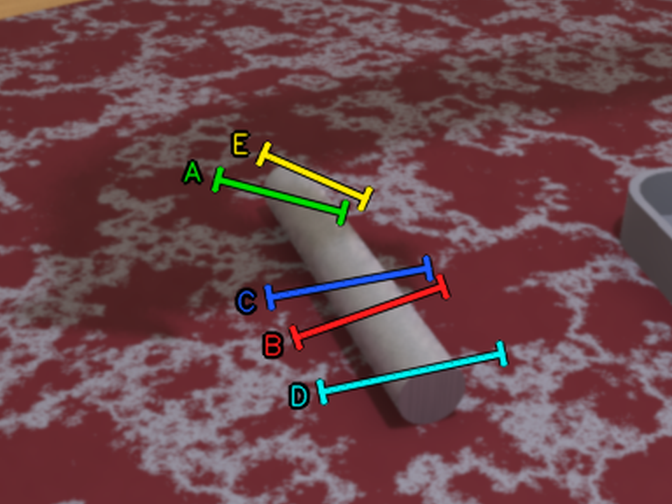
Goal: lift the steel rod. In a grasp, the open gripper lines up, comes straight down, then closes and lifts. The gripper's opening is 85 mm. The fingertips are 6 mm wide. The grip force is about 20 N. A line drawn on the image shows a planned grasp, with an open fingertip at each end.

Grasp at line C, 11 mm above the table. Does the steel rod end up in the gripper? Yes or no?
Yes
